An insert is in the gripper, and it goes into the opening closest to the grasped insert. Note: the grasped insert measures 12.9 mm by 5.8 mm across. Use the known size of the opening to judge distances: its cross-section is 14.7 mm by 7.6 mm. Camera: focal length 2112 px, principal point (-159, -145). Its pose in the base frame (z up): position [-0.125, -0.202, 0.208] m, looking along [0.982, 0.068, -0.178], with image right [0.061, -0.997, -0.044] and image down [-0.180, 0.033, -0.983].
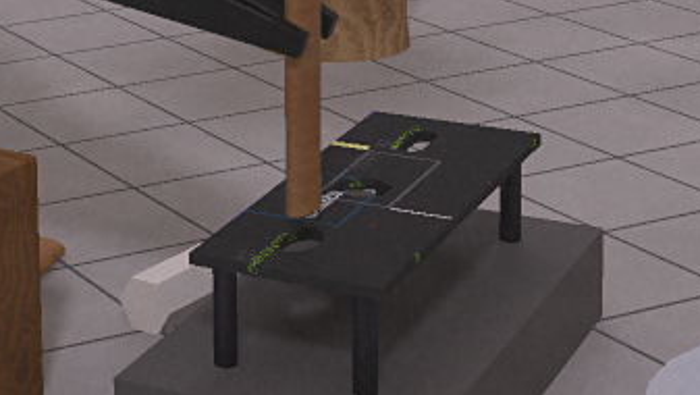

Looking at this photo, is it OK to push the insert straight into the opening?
Yes. It's lined up and straight, so slide it straight in.
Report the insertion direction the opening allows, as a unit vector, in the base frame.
[0.00, 0.00, -1.00]
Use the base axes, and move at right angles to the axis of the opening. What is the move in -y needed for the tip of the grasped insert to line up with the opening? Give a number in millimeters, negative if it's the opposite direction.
-0.6
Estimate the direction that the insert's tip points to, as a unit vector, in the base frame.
[0.00, 0.00, -1.00]
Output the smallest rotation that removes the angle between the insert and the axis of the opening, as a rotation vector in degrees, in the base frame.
[0, 0, 0]
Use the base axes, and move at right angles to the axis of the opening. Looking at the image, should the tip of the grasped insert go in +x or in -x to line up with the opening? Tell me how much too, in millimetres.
0.0 mm
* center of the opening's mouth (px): (301, 239)
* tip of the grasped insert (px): (303, 207)
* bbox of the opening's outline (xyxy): [278, 227, 323, 251]
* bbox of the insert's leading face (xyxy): [285, 197, 321, 217]
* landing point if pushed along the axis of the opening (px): (303, 239)
